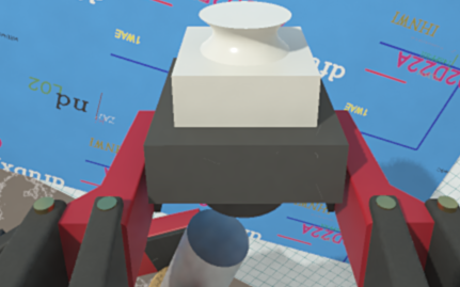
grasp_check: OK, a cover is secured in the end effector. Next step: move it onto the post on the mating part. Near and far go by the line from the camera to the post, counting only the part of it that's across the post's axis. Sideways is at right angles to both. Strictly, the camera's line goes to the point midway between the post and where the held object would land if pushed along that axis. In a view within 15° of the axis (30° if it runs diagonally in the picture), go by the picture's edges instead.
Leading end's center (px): [243, 186]
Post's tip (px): [218, 236]
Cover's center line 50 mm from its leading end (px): [244, 53]
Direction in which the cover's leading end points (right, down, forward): [-0.01, 0.93, 0.38]
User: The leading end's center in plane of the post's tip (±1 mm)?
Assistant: No
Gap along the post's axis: 17.1 mm
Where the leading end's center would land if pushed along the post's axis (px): [227, 218]
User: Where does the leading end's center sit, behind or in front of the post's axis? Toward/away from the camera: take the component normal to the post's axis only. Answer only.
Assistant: Behind
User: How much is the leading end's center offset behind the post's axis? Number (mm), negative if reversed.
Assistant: 9.1
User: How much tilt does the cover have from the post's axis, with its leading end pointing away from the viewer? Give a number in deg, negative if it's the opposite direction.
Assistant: -0.8
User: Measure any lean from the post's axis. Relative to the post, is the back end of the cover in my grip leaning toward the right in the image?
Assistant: No
